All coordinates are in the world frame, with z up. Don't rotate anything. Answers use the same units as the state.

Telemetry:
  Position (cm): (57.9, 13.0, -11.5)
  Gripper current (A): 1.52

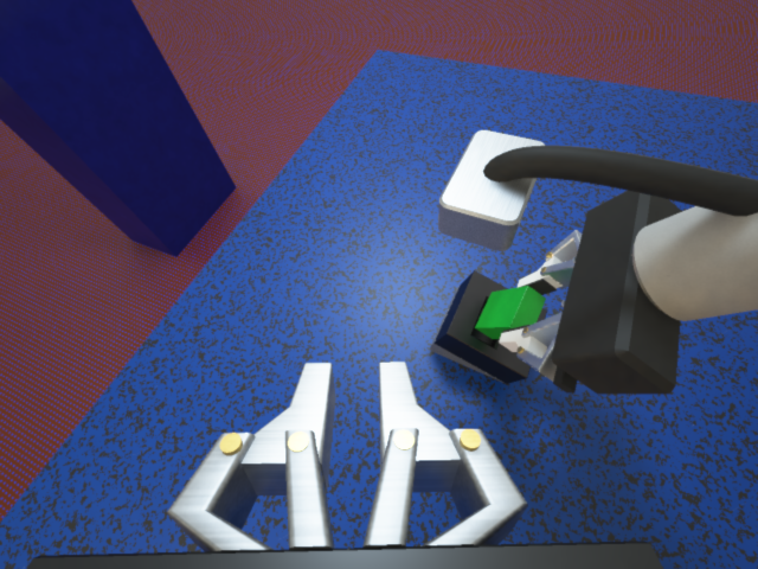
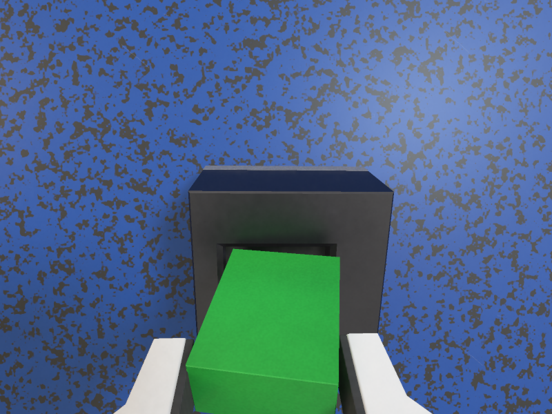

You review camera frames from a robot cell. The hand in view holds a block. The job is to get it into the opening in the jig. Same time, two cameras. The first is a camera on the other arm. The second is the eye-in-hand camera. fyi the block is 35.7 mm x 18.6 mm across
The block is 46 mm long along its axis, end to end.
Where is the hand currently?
(57.9, 13.0, -11.5)

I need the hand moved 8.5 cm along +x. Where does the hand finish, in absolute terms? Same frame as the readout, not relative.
(66.4, 13.0, -11.5)
